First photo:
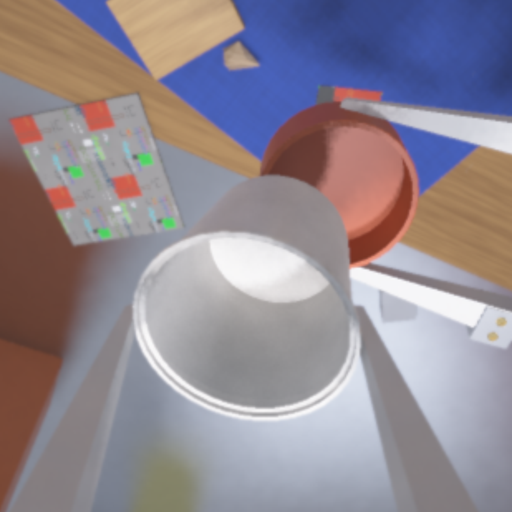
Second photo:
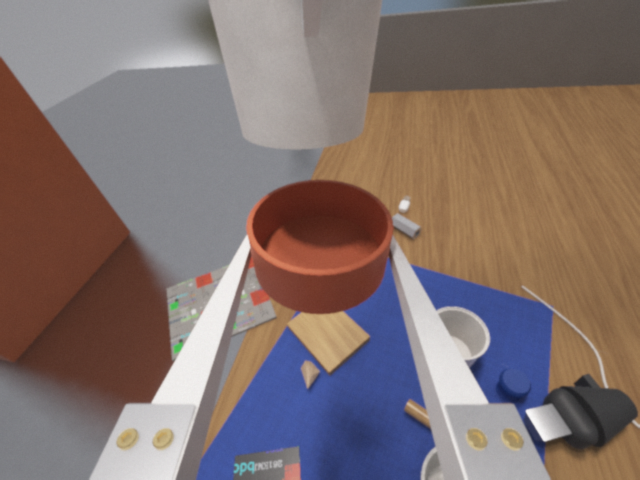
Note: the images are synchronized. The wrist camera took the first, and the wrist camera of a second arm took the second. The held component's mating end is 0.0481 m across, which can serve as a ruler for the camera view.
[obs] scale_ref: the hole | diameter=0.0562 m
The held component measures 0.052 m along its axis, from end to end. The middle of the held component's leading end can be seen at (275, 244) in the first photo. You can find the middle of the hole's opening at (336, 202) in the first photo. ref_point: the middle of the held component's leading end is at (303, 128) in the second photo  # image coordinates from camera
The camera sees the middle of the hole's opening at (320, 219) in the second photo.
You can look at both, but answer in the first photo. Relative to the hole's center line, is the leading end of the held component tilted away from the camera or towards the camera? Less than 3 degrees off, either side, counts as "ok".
ok

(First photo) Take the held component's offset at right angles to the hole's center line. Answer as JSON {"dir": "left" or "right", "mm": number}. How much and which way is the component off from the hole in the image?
{"dir": "left", "mm": 22}

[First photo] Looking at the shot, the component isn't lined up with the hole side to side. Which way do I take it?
Right
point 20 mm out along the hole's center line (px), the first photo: (340, 226)
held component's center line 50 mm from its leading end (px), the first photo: (244, 332)
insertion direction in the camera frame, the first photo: [0.07, -0.59, 0.81]
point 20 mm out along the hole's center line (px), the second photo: (320, 177)
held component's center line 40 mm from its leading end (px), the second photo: (296, 5)
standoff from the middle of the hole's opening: 30 mm
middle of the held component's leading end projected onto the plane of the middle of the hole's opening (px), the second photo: (305, 189)
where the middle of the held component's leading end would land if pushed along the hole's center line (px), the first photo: (277, 207)

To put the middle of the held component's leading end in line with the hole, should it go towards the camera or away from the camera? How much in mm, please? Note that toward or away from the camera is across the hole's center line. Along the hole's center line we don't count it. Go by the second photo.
towards, 21 mm
